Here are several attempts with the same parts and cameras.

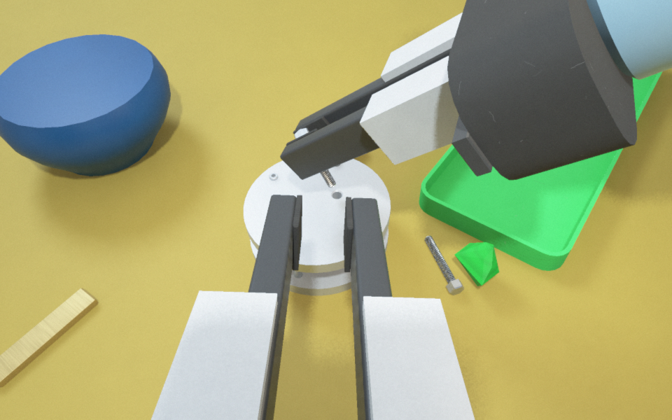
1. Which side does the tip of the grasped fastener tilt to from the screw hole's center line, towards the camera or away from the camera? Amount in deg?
8 degrees towards

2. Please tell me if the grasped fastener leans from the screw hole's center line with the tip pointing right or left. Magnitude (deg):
23 degrees right

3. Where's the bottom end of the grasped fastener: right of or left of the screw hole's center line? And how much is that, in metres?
0.0024 m left
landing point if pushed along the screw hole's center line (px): (332, 194)

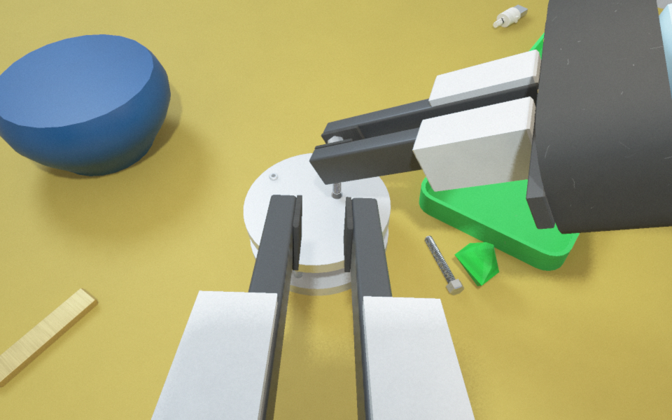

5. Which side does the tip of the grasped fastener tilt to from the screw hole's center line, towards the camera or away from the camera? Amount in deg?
0 degrees

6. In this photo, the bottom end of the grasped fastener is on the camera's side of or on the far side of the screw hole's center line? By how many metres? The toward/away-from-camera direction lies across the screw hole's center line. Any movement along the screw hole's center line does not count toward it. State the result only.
0.0000 m

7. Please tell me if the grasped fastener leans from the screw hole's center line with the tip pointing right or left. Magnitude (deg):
1 degree left

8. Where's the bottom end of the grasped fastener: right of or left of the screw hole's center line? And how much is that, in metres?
0.0000 m
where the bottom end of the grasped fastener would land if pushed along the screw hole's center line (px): (337, 194)

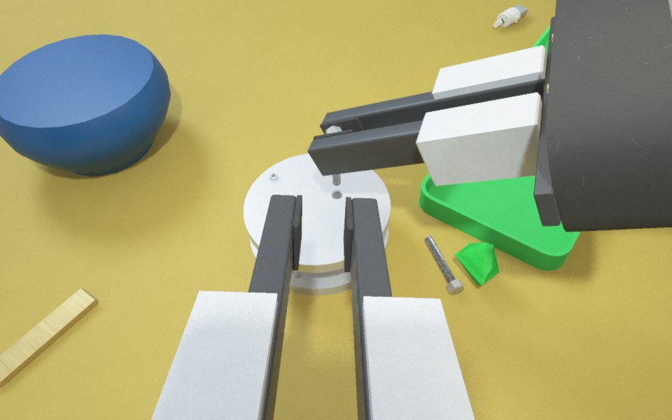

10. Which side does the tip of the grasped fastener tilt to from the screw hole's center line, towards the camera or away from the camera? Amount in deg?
0 degrees

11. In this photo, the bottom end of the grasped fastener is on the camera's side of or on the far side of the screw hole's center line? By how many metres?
0.0000 m

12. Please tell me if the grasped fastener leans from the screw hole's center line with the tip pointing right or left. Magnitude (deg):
0 degrees

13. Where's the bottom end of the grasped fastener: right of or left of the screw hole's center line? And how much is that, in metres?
0.0000 m
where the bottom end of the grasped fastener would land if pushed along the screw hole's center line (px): (337, 194)

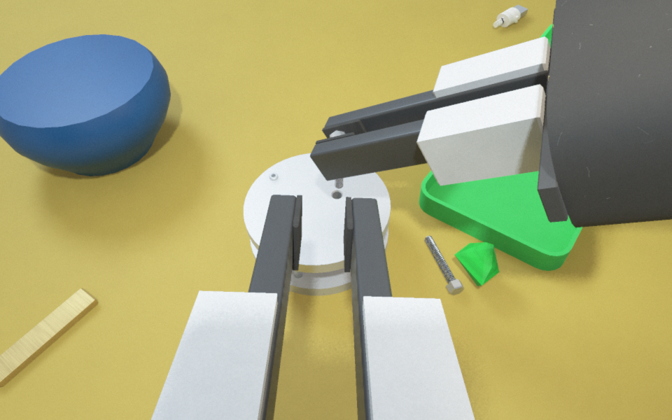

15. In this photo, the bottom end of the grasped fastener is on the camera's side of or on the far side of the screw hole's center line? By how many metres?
0.0026 m to the camera's side

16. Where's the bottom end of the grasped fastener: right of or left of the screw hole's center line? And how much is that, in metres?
0.0013 m right
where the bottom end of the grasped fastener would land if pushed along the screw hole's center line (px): (339, 198)

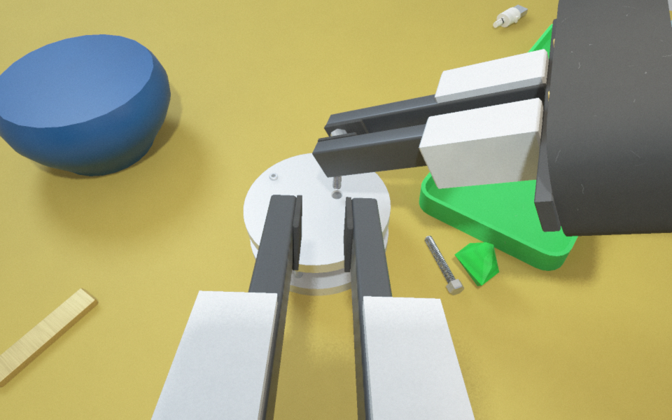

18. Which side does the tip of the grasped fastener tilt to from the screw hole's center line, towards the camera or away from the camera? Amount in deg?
3 degrees towards

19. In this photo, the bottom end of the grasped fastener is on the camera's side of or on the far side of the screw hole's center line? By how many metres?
0.0000 m

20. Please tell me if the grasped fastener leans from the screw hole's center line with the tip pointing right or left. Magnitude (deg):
4 degrees left

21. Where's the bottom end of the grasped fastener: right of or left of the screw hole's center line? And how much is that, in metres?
0.0000 m
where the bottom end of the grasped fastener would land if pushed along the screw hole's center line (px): (337, 194)

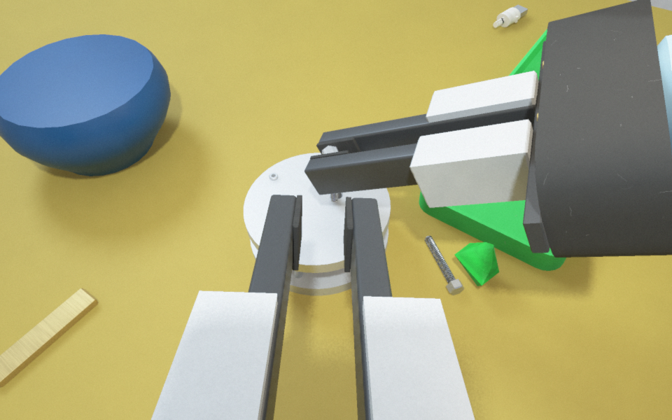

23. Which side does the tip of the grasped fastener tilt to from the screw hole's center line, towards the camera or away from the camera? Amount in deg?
2 degrees away

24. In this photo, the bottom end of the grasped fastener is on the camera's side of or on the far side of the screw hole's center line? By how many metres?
0.0032 m to the camera's side

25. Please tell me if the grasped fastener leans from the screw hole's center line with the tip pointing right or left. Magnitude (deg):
1 degree right

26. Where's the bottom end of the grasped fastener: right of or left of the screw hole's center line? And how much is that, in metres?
0.0017 m left
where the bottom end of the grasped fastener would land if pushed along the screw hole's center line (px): (334, 199)
